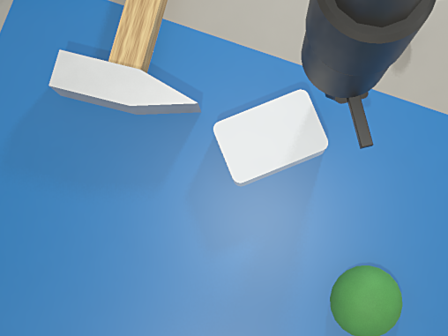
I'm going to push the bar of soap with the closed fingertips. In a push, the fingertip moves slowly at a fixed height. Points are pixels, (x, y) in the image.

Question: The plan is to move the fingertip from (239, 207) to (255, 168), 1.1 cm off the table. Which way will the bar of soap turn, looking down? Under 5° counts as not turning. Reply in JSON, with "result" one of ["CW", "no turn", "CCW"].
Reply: {"result": "CW"}
